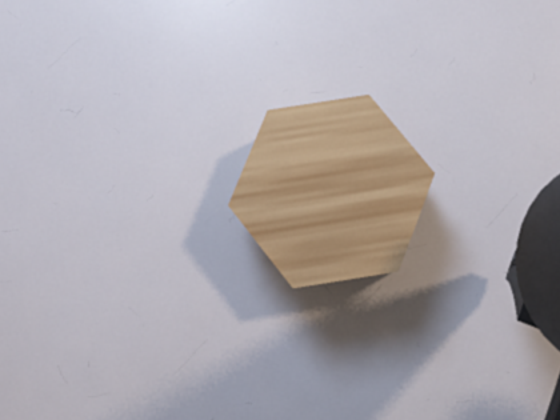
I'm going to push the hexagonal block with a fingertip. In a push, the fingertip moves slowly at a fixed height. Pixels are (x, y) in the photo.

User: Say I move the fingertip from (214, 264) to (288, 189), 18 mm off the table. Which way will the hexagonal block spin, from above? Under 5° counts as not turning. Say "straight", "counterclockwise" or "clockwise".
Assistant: clockwise
